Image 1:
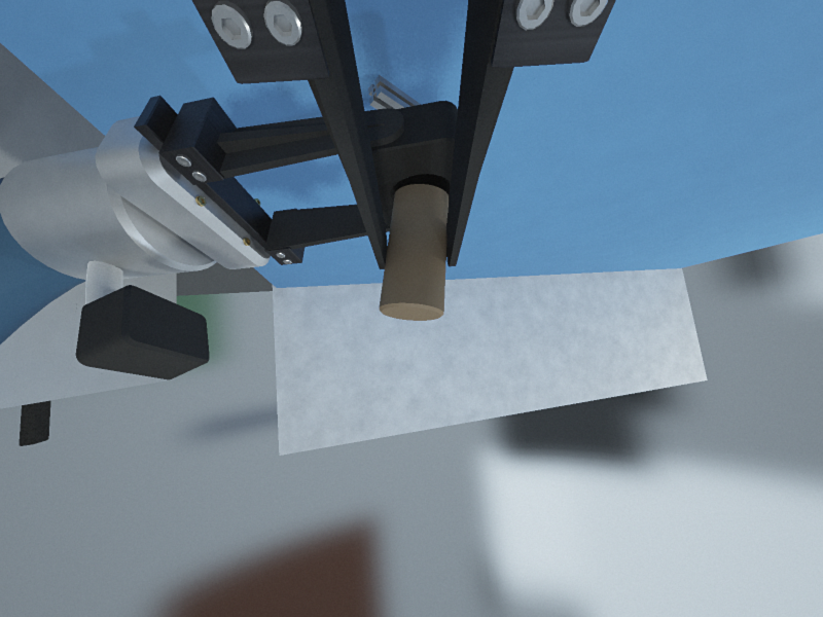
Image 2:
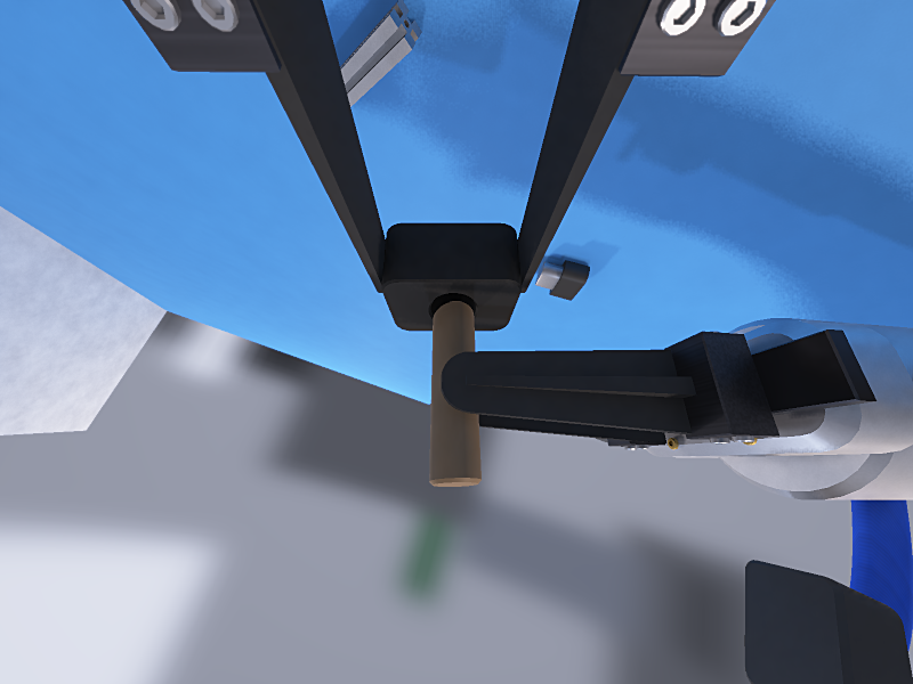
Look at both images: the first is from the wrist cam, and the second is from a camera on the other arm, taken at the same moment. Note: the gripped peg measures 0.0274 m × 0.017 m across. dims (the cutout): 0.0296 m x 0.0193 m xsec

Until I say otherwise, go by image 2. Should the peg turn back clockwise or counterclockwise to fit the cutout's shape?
counterclockwise

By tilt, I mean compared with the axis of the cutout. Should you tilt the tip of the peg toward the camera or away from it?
toward

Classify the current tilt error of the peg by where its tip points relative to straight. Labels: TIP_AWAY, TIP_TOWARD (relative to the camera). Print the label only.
TIP_AWAY
